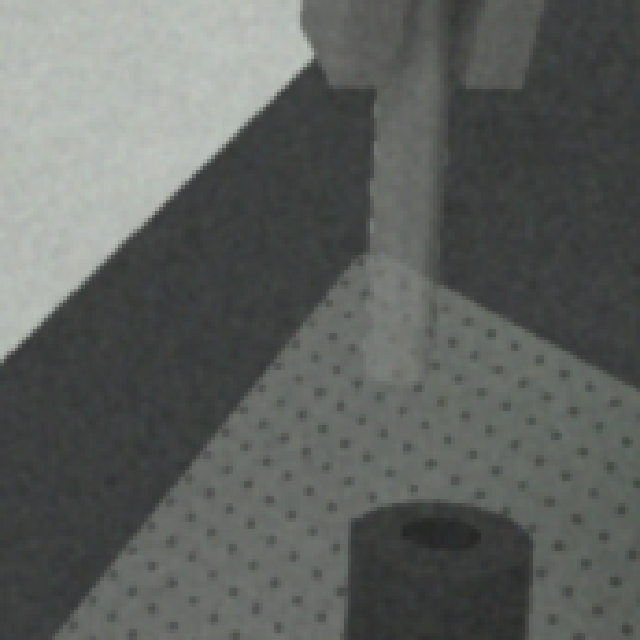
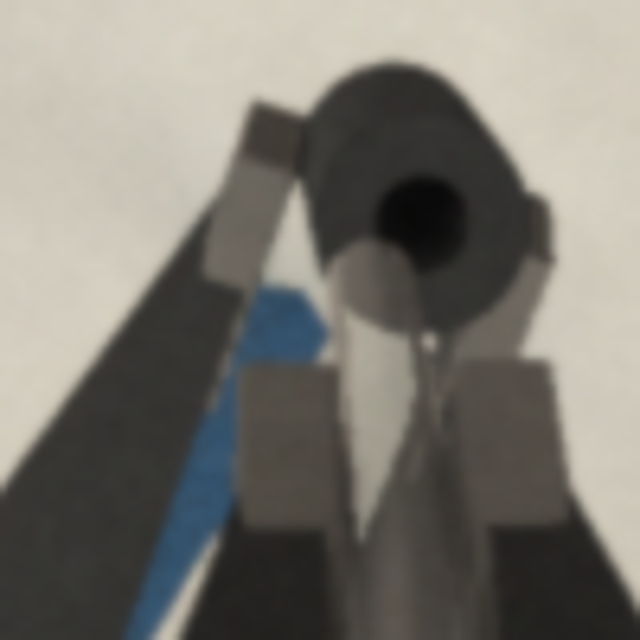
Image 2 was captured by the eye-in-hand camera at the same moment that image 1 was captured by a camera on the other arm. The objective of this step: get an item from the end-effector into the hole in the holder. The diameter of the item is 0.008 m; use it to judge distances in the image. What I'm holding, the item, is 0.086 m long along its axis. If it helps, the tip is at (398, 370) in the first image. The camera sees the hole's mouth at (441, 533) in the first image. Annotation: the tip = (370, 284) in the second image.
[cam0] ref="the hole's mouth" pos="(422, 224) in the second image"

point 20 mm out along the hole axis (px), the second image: (445, 276)
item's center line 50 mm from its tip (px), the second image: (404, 565)
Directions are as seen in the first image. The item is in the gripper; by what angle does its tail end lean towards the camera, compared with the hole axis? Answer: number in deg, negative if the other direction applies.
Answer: 6
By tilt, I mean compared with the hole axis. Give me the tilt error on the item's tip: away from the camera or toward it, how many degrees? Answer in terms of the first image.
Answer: Away from the camera, 6°
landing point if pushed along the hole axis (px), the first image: (389, 539)
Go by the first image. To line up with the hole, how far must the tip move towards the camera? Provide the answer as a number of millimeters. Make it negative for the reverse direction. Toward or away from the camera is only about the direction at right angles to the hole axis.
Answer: -3.0
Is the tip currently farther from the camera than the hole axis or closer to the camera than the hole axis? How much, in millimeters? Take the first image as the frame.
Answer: closer, 3.0 mm
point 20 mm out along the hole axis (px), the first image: (450, 370)
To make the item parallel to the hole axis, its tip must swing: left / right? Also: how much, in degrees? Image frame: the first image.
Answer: 0°
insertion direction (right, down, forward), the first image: [-0.05, 0.99, 0.11]
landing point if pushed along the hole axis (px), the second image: (353, 230)
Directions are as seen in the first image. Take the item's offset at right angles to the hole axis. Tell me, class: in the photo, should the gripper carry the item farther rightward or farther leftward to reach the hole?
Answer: It should carry it farther rightward.
